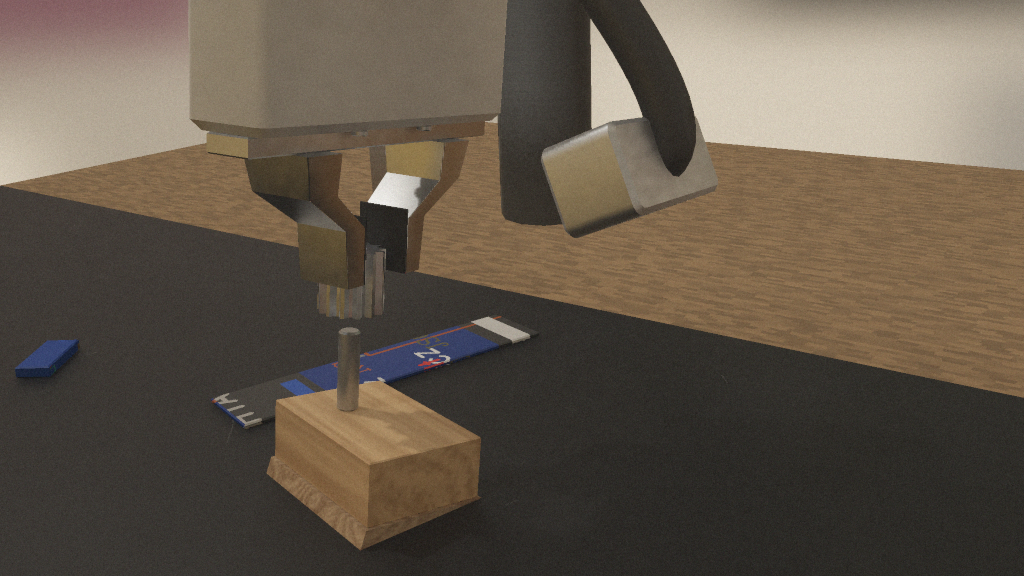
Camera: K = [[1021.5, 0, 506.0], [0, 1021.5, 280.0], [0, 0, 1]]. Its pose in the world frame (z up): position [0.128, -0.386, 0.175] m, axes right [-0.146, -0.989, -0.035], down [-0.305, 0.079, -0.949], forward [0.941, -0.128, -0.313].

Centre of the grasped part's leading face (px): (350, 310)
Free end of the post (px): (349, 330)
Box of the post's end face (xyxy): [341, 327, 358, 332]
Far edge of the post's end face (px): (349, 327)
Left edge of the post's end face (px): (340, 329)
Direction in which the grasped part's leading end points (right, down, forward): [-0.06, 0.97, 0.24]
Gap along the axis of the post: 7 mm
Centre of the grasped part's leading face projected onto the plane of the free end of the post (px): (350, 330)
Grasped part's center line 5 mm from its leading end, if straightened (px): (351, 296)
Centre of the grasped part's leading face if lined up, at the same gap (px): (350, 309)
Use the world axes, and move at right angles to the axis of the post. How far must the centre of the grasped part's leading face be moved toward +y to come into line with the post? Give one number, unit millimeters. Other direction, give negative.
0
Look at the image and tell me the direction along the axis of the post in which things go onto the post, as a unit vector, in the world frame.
[-0.06, 0.11, -0.99]
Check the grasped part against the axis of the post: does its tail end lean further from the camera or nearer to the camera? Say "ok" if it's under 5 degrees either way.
ok
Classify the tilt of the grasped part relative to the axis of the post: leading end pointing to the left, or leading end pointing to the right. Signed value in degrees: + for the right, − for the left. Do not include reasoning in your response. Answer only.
0
